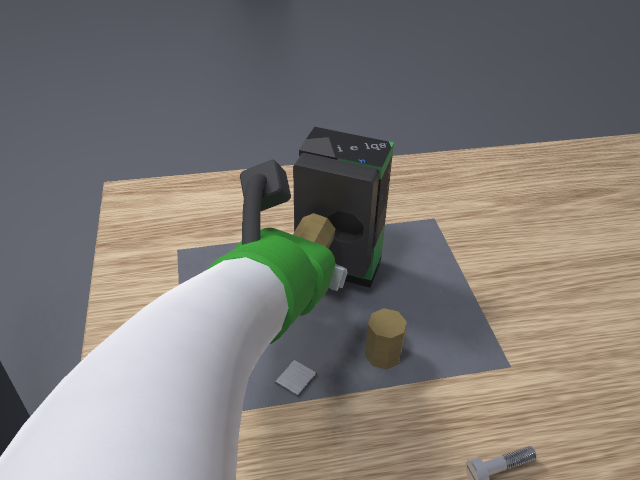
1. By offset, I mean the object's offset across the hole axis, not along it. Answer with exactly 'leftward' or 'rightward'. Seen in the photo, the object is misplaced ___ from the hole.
leftward
